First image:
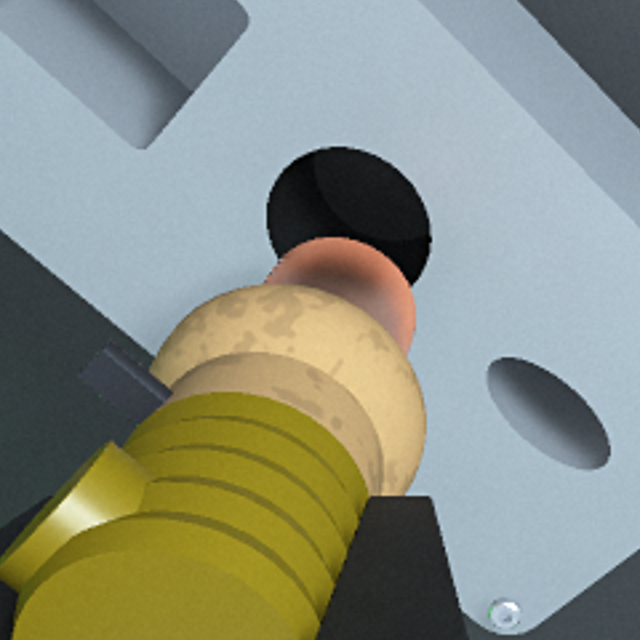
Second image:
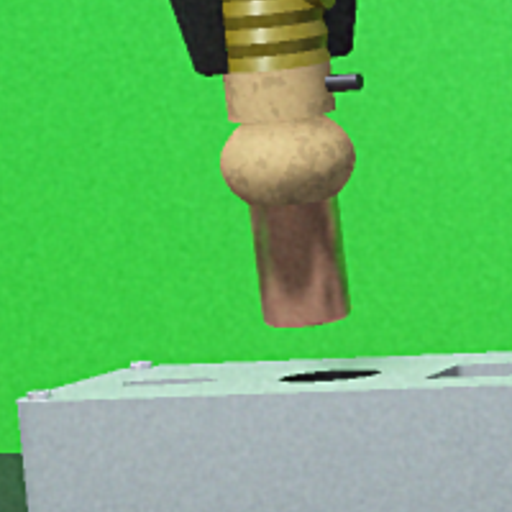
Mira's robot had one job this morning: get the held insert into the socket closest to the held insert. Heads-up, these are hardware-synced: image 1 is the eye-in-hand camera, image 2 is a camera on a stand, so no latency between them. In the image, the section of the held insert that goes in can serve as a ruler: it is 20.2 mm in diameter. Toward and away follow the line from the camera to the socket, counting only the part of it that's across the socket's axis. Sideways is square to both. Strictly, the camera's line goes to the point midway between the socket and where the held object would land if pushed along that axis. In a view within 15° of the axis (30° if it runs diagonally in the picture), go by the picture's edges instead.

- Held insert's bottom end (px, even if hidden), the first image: [340, 310]
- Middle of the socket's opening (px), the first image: [348, 229]
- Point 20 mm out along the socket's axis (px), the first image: [311, 288]
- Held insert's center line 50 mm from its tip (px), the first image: [258, 479]
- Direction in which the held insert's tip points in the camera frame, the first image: [0.00, -0.48, 0.88]
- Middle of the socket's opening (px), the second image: [329, 375]
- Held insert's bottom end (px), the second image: [307, 318]
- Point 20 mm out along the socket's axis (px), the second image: [322, 286]
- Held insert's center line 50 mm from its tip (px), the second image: [280, 95]
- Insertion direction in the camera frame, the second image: [0.07, 0.98, 0.16]
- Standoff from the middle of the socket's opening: 13 mm
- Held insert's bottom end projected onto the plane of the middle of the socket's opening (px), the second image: [312, 374]
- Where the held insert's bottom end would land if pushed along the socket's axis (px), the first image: [362, 272]
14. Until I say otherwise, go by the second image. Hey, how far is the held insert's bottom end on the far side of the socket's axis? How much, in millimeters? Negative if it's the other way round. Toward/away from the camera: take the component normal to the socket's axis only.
5
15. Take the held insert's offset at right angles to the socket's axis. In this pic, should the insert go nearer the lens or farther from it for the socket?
Nearer
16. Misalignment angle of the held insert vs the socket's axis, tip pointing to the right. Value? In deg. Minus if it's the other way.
2
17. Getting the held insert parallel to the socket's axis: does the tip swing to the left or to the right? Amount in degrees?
Left, 2°
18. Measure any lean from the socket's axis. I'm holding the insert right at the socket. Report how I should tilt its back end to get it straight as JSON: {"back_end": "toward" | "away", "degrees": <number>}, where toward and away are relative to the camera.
{"back_end": "away", "degrees": 6}
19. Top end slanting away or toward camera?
toward
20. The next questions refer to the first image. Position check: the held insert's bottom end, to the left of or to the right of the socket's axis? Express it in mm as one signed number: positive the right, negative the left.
5
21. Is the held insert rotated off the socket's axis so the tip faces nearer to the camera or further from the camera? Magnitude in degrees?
Further, 7°
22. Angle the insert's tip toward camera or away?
toward
